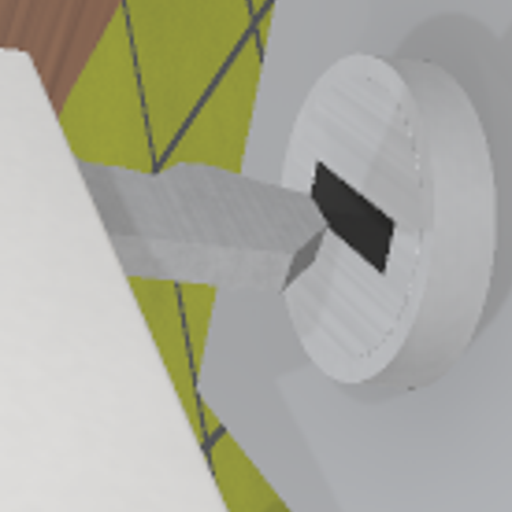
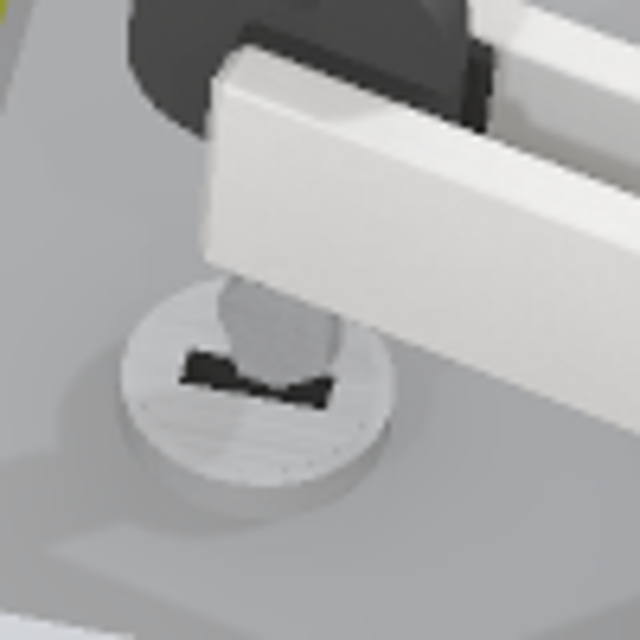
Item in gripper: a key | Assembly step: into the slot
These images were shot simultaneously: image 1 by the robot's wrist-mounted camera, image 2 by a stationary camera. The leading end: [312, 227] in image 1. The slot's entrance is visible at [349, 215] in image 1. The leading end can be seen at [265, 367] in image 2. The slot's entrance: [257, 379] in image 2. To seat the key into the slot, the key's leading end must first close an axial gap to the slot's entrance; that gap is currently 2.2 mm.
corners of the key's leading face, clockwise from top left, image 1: [309, 194], [327, 224], [314, 261], [296, 231]
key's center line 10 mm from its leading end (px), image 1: [131, 207]
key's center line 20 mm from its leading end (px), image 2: [285, 159]
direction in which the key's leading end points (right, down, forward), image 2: [0.02, 0.61, 0.79]
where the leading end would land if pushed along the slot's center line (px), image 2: [262, 390]
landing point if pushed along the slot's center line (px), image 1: [351, 232]

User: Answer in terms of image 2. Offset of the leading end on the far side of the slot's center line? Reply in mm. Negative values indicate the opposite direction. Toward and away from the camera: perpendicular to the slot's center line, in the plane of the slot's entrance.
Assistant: -0.8

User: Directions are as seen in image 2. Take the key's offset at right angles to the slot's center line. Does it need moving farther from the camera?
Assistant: Yes.

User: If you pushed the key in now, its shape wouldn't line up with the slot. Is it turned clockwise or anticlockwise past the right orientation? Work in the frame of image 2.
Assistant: It's turned clockwise past it.

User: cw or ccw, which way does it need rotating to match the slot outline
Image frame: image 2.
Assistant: ccw

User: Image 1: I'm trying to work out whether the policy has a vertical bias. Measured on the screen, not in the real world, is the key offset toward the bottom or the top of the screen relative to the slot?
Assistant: Bottom

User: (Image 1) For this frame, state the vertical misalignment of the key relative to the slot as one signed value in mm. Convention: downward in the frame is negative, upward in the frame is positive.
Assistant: -0.9 mm
